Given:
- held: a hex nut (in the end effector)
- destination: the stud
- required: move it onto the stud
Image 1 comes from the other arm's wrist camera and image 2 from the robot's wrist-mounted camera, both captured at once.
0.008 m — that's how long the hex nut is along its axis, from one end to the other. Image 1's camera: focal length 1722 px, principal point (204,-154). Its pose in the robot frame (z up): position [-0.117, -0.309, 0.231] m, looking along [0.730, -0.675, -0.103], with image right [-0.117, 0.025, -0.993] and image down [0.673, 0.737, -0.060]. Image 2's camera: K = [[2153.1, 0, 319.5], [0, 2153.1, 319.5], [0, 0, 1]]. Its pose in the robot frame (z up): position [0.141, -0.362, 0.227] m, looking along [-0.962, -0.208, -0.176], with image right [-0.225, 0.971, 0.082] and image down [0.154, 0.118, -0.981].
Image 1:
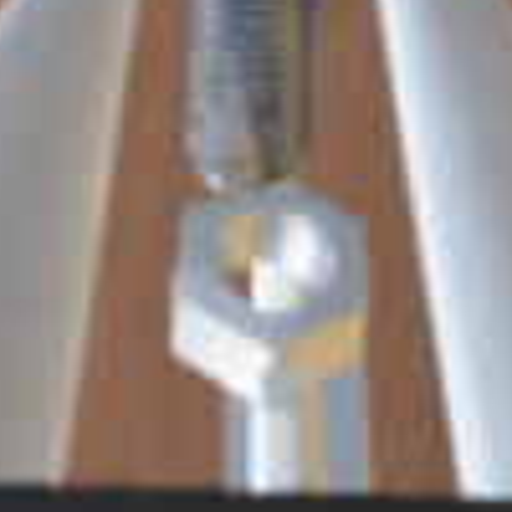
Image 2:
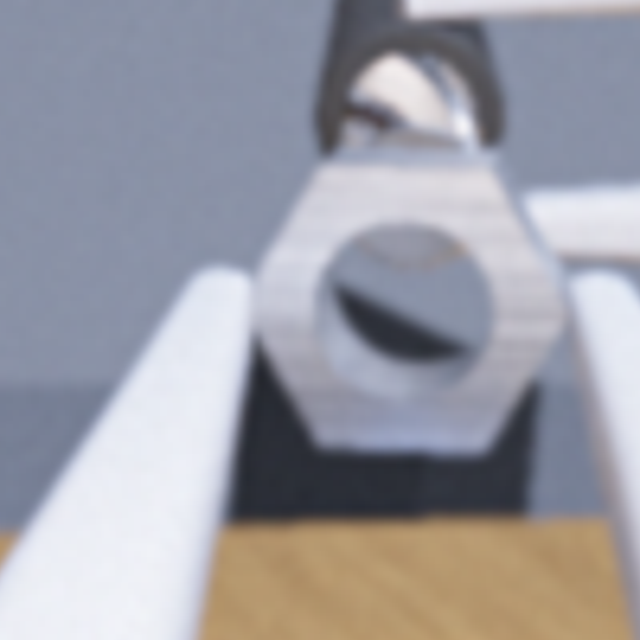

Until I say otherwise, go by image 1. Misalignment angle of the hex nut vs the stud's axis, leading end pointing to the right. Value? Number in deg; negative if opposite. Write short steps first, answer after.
Leading end at (273,257)
10 mm back along its center line: (263,321)
If it were straight, that would be at (270,331)
The difference has a component of 7.9 px to the left
At about 11.05 px/mm, that's 7.9 / 11.05 = 0.7 mm
Its rear end leans asin(0.7 / 10) = 4° that way, so its leading end points to the right
=> 4
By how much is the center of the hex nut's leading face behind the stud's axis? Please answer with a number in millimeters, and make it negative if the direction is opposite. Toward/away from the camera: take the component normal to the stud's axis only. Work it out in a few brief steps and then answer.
Image 1: leading end at (273,257), stud at (250,152)
Image 2: leading end at (417,281), stud at (413,196)
Let g be the gap along the axis, d the offset away from image 1's camera, and s the offset to the right in image 1
s ≈ 2.3 mm
In image 1 it looks 8.9 mm out along the axis: 0.7 g - 0.72 d + 0.01 s = 8.9
In image 2 it looks 0.1 mm across the axis (right is positive): -1.0 d - 0.03 s = 0.1
Solving: g = 12.5 mm, d = -0.2 mm
=> -0.2
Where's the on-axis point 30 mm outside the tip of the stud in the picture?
(243,380)
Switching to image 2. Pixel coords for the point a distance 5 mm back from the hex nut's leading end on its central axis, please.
(409,298)
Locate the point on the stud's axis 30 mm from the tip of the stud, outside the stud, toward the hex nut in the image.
(418,324)
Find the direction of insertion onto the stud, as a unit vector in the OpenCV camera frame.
[0.03, -0.28, 0.96]
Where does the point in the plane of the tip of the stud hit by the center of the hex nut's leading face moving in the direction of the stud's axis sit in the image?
(415,231)
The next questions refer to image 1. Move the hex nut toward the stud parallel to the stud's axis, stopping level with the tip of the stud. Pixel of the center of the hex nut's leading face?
(278,155)
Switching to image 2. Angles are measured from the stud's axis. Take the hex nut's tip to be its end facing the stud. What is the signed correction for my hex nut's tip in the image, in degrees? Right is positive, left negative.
-6°
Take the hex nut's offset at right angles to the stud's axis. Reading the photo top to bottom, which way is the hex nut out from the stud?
Toward the bottom
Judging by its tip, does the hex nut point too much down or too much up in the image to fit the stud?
down
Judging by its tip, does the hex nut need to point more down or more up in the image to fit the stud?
up
